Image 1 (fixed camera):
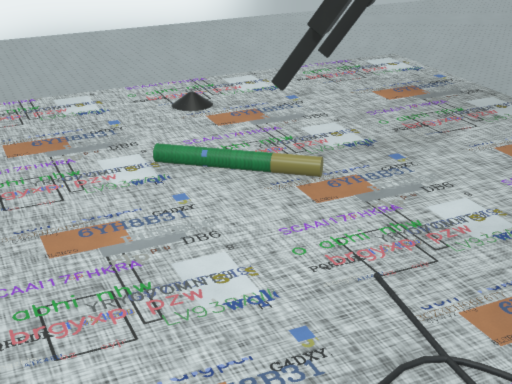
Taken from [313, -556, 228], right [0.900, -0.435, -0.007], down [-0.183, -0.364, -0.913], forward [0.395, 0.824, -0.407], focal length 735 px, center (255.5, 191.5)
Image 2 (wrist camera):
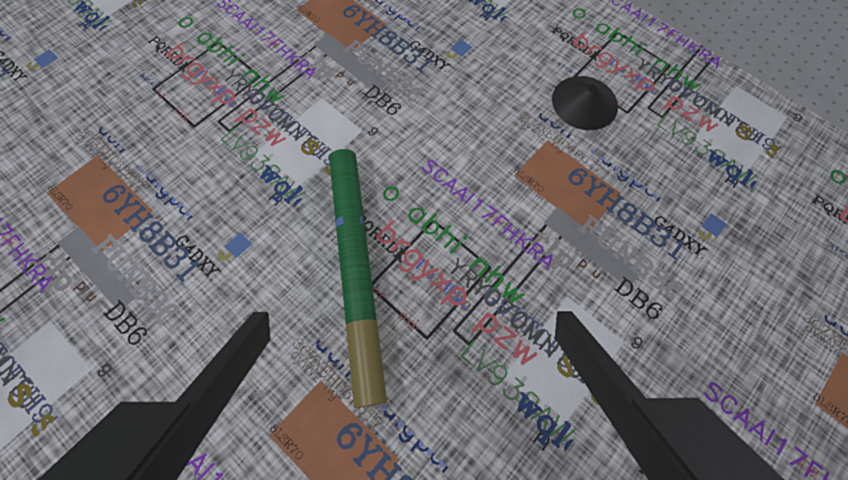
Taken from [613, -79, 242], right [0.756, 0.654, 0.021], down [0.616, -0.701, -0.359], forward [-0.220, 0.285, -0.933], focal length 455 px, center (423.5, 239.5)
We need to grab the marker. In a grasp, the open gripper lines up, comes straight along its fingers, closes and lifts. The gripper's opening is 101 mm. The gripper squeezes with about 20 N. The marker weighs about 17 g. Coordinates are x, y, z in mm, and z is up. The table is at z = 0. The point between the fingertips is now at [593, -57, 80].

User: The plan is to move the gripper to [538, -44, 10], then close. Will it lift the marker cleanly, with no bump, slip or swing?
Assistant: Yes.

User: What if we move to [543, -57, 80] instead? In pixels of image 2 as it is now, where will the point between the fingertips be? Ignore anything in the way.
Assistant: [314, 238]
